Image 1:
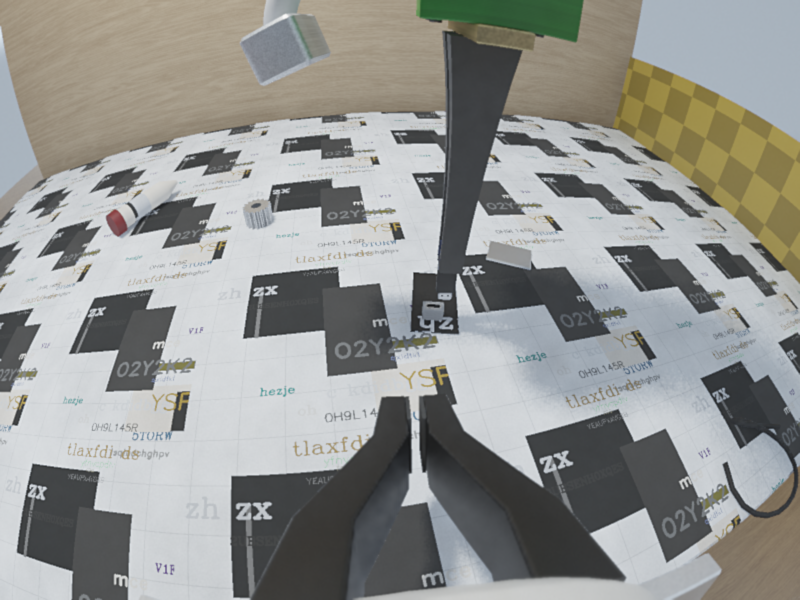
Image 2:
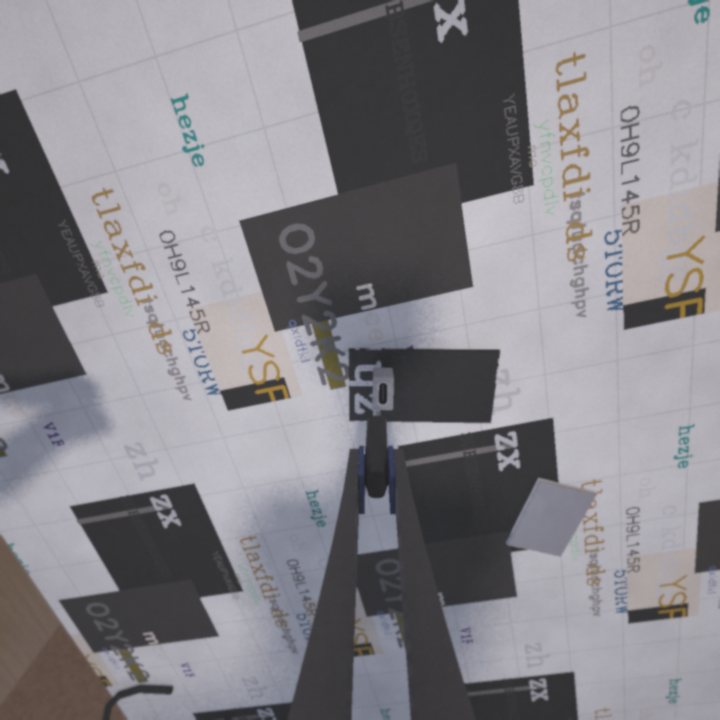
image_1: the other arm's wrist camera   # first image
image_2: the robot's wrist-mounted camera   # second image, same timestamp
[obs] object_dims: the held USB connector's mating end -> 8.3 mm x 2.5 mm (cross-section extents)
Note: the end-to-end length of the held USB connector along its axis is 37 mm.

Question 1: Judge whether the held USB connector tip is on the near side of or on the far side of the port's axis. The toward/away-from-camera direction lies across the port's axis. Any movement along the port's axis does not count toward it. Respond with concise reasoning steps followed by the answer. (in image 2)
Image 2: tip at [377, 420], port at [383, 393]
Image 1: tip at [444, 298], port at [433, 305]
Let g be the gap along the axis, d the offset away from image 2's camera, and s the offset to the right in image 2
s ≈ -2.6 mm
In image 2 it looks 9.4 mm out along the axis: 0.44 g + 0.9 d + 0.02 s = 9.4
In image 1 it looks 5.7 mm out along the axis: 0.71 g + 0.11 d + 0.7 s = 5.7
Solving: g = 9.7 mm, d = 5.8 mm
Answer: Far side
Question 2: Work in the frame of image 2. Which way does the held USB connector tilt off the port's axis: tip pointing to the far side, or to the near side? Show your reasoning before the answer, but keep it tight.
If it were straight, the held USB connector would be seen about 29° from end-on
It's seen about 28° from end-on
Its back end leans 29 - 28 = 1° to the near side, so its tip points to the far side
Answer: Far side
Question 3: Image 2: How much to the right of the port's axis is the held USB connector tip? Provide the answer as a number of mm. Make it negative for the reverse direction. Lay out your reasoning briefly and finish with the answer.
Tip at [377, 420], port at [383, 393]
Gap along the axis ≈ 9.7 mm
Pushed straight in, it lands at [376, 408]
Its miss has a component of 6.9 px left
Scale that way ≈ 2.68 px/mm
Offset = 6.9 / 2.68 = 2.6 mm
Answer: -2.6
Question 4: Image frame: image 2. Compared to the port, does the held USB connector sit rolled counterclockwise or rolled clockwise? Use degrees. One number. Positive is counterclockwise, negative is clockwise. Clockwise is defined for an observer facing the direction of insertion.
2
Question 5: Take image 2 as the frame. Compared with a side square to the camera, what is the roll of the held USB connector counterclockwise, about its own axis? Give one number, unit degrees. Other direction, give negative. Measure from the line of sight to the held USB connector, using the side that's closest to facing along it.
1
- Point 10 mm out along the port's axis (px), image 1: [434, 294]
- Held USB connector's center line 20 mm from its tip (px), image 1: [447, 273]
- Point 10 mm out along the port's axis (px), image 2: [383, 406]
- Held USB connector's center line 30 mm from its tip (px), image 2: [376, 469]
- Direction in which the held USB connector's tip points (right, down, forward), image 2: [0.06, -0.33, 0.94]
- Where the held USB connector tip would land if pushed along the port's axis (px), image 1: [442, 309]
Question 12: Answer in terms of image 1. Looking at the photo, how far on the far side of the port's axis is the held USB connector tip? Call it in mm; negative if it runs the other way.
-1.6
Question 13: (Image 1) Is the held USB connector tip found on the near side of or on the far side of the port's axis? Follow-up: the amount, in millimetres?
Near side, 1.6 mm
